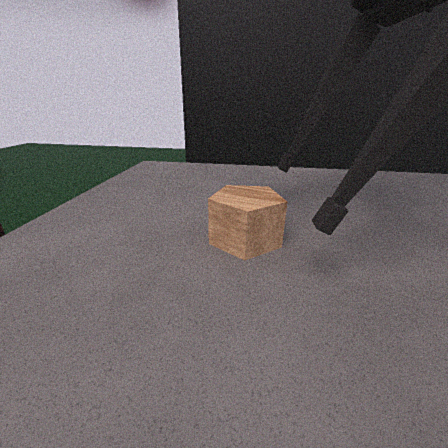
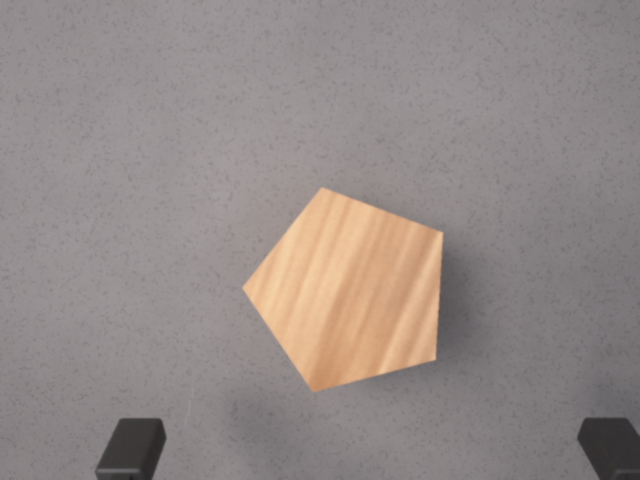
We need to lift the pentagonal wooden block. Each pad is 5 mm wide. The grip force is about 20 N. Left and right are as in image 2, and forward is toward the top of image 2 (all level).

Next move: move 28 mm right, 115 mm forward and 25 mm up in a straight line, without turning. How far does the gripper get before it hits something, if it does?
All the way
